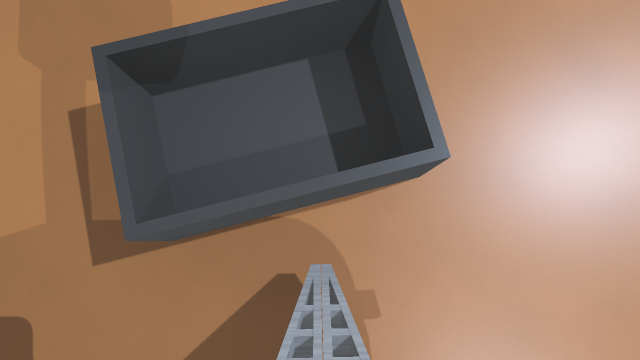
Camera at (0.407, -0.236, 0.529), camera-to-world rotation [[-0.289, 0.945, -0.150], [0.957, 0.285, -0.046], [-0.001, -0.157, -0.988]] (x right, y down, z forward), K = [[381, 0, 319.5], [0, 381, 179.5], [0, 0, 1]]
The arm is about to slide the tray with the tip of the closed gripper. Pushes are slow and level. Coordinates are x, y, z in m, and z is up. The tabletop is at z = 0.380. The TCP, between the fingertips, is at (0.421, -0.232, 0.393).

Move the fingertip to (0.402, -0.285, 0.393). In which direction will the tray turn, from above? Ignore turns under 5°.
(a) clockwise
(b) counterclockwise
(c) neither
a

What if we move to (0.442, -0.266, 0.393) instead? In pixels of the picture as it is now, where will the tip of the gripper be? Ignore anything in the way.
(208, 311)

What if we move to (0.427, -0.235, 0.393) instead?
(308, 297)

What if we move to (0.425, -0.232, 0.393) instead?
(318, 293)

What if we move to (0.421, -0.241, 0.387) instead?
(296, 273)

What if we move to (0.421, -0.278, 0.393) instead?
(196, 244)
